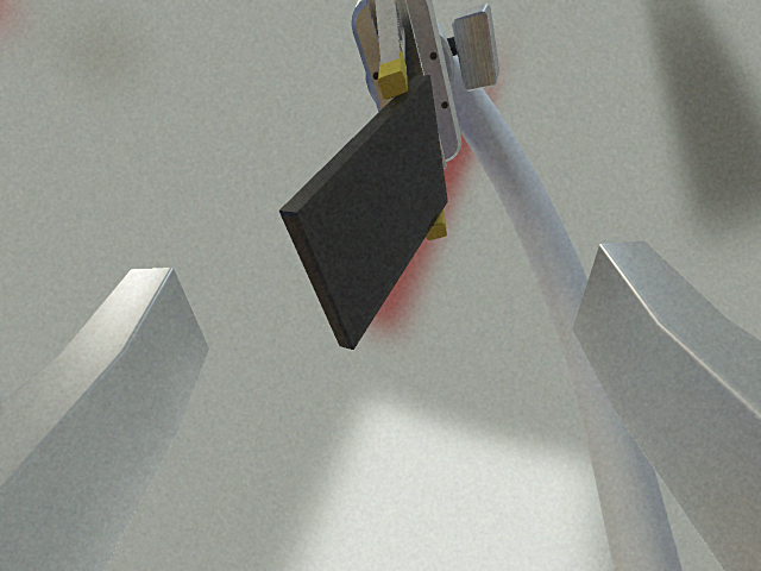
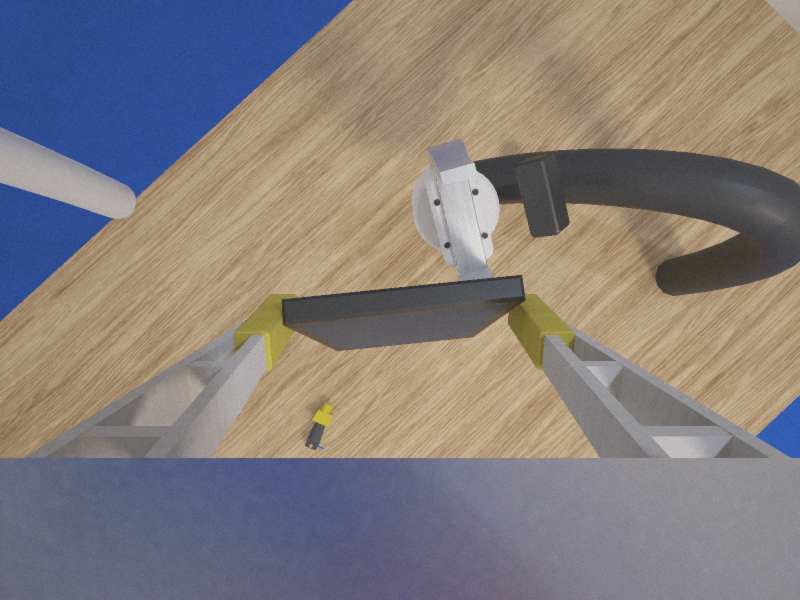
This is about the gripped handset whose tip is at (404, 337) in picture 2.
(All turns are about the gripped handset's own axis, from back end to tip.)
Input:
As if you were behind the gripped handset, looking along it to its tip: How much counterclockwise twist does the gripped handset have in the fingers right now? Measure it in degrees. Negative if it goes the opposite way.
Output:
+6
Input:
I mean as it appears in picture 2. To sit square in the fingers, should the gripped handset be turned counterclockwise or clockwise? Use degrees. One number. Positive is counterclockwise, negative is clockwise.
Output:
-6
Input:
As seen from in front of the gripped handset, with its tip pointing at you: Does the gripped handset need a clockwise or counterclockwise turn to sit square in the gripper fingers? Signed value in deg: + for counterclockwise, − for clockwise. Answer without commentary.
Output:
+6
